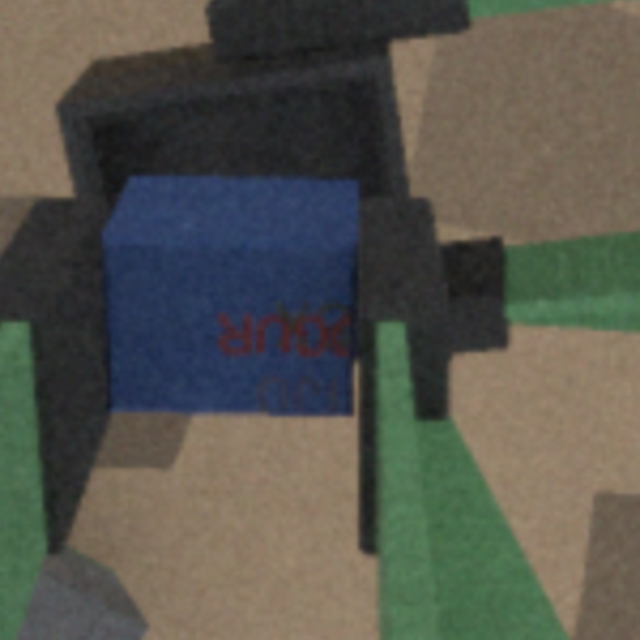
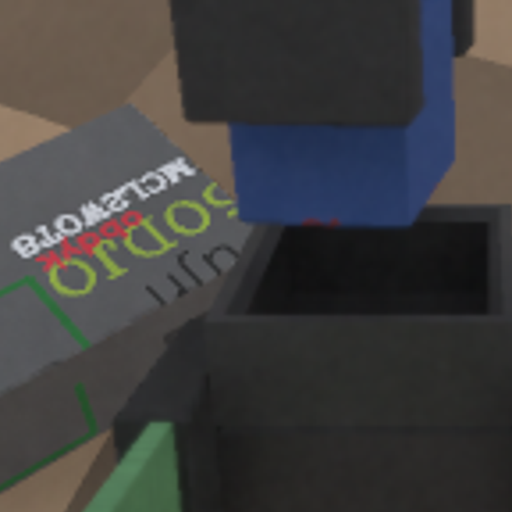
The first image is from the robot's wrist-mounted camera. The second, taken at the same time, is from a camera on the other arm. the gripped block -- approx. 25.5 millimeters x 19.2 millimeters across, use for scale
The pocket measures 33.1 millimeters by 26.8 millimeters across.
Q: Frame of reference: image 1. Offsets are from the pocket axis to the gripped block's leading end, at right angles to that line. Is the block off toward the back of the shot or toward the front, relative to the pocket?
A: Toward the back
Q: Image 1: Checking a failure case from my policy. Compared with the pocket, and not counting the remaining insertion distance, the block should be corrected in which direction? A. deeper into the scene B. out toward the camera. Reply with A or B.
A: B
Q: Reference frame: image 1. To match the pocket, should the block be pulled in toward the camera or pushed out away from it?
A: Pulled in
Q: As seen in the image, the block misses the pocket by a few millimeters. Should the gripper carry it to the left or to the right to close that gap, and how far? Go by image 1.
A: To the left, 1.1 mm
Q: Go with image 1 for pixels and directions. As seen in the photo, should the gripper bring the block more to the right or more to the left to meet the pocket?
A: It should bring it more to the left.
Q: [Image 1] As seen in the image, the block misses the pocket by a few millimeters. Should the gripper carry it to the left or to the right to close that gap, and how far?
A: To the left, 1.1 mm
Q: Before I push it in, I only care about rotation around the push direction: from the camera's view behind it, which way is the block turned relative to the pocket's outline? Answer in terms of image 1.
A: Clockwise
